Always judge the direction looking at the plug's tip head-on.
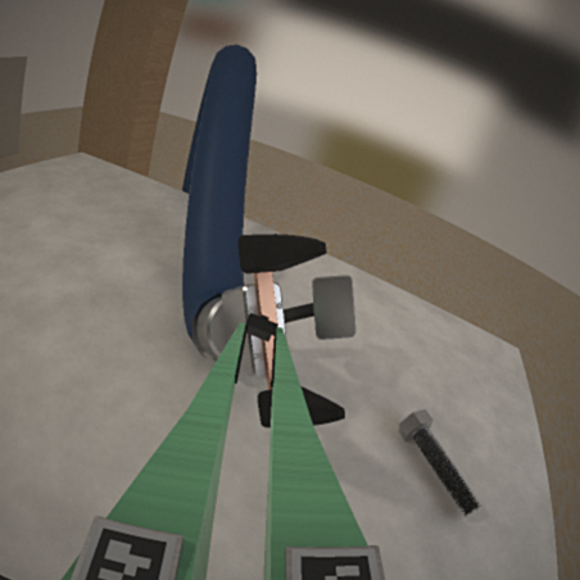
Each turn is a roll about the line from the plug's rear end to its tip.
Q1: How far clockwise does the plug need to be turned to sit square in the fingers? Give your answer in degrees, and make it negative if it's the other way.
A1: 16
